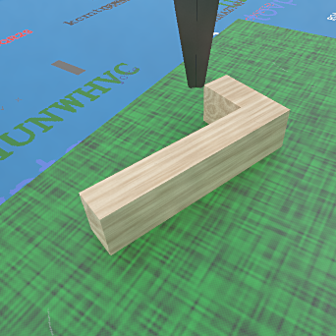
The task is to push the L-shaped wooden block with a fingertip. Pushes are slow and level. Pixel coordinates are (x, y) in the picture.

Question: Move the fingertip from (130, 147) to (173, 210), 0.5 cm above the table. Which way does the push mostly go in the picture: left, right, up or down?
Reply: down

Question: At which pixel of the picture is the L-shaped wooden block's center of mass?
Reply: (205, 152)

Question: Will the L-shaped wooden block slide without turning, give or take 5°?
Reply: No.
